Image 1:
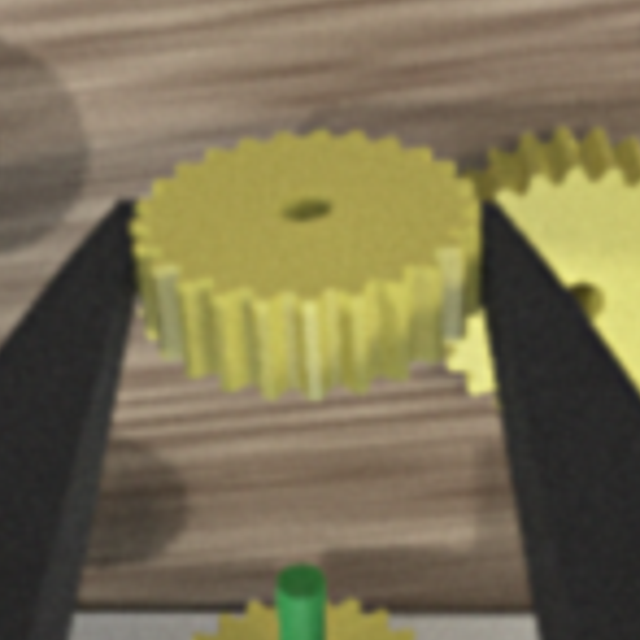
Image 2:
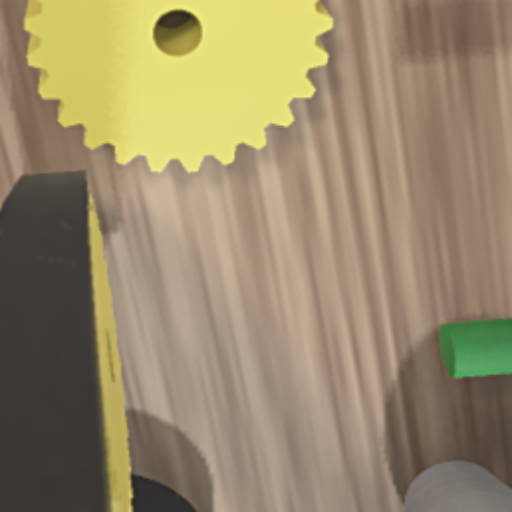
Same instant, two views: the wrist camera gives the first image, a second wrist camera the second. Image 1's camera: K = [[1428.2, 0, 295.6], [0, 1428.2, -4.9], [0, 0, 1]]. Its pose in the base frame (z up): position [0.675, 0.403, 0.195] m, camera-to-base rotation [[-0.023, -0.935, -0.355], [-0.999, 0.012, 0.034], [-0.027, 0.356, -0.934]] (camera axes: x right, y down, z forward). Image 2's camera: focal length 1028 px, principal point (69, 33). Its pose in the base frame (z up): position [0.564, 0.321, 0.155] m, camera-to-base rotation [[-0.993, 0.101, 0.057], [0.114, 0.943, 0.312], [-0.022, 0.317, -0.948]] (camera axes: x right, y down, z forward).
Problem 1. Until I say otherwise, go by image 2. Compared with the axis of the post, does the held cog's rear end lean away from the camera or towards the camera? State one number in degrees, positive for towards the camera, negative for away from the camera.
-1

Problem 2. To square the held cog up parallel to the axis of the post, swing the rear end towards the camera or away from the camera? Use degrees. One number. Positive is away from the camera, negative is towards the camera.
-1

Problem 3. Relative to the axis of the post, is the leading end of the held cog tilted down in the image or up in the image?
Up

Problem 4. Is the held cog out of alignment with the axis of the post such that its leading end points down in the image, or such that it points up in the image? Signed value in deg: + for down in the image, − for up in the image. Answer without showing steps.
-2

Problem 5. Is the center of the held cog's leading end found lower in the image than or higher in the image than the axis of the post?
Higher

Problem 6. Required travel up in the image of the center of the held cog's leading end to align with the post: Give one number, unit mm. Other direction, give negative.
-3.1
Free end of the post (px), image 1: (300, 580)
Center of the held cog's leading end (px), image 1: (311, 295)
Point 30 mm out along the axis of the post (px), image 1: (296, 404)
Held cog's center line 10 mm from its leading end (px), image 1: (306, 229)
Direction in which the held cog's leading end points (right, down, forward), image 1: [0.06, 0.93, 0.36]
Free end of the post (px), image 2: (447, 350)
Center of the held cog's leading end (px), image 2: (110, 355)
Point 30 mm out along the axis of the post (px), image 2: (226, 368)
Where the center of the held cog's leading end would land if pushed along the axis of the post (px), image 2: (442, 327)
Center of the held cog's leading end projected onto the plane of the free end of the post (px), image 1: (317, 569)

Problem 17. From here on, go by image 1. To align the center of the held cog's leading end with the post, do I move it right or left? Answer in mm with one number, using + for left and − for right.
2.4

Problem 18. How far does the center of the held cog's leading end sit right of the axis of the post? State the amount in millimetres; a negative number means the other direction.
2.4
